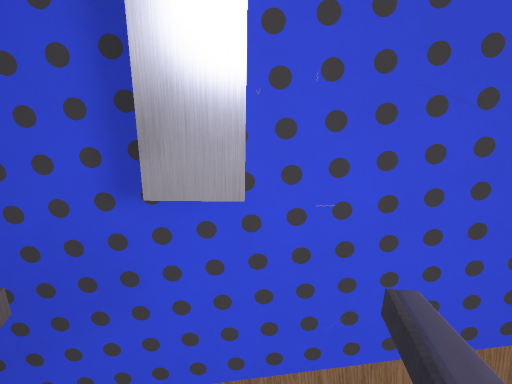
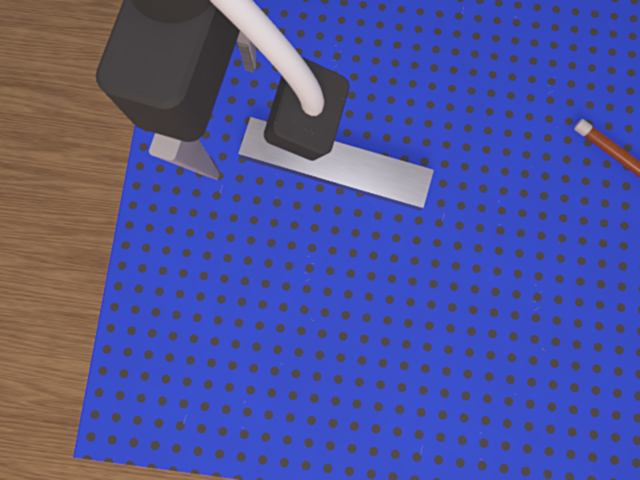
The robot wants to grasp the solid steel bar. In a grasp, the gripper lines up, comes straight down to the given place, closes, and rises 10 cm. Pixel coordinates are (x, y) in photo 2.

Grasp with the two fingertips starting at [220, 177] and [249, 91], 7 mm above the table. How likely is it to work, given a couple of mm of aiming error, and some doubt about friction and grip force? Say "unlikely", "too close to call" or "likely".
unlikely
